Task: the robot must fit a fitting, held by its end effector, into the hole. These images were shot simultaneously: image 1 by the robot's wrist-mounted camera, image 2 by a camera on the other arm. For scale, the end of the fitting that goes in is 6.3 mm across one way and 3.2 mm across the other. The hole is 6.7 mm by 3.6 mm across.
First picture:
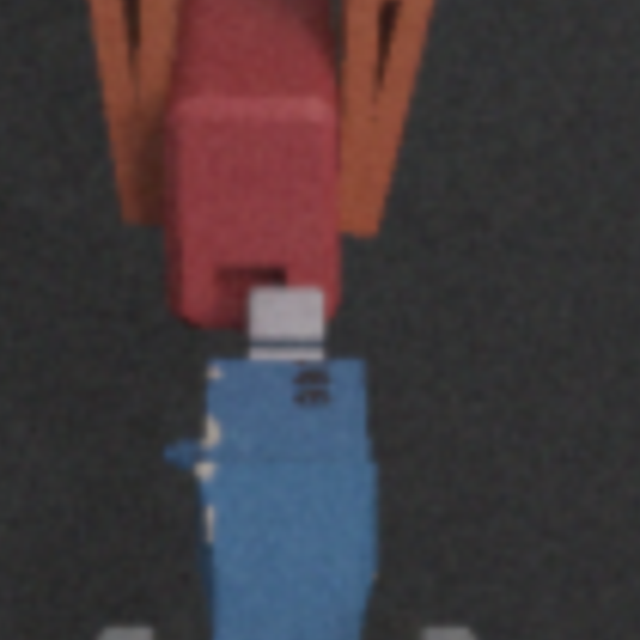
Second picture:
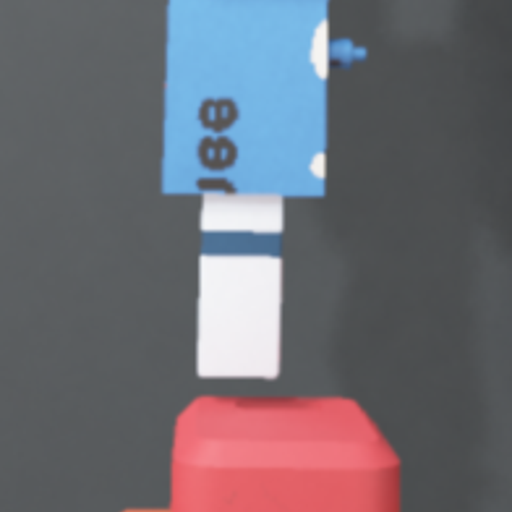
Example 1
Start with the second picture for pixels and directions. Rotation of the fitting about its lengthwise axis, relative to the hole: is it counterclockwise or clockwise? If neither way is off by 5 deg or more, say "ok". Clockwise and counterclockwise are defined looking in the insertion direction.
ok
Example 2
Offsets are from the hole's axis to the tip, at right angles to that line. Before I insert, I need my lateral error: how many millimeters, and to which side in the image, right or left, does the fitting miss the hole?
3.3 mm, left
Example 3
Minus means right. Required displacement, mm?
-3.3 mm
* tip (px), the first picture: (286, 304)
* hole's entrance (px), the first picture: (250, 282)
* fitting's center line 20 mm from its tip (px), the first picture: (286, 420)
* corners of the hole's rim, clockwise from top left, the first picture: (213, 265), (287, 266), (287, 299), (214, 298)
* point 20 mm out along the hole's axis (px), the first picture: (247, 395)
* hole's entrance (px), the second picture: (278, 405)
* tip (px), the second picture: (238, 374)
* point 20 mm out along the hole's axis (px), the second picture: (284, 148)
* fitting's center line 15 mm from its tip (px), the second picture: (243, 182)
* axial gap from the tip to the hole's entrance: 2.2 mm
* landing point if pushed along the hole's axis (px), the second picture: (237, 402)
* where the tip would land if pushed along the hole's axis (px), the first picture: (286, 292)
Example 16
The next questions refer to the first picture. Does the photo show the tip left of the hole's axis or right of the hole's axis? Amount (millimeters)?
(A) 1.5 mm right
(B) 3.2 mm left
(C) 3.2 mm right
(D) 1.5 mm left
C
